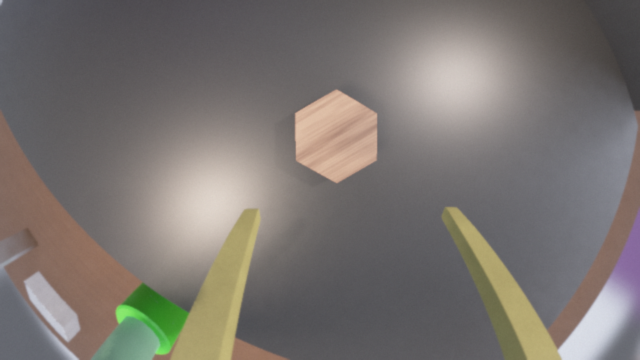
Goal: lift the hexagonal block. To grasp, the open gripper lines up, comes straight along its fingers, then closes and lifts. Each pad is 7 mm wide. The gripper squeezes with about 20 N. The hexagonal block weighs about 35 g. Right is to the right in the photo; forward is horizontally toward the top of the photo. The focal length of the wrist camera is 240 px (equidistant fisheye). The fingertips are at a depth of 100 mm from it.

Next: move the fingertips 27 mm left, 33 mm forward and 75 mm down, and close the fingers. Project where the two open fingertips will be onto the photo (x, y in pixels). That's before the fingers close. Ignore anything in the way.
(245, 132) and (360, 133)

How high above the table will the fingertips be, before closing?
14 mm

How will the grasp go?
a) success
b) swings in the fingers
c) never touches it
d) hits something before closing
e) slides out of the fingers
d

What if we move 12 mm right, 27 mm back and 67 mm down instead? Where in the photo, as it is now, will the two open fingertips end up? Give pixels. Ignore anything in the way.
(299, 216) and (410, 215)

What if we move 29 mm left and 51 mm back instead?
(217, 299) and (374, 304)

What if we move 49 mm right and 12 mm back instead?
(372, 238) and (508, 227)
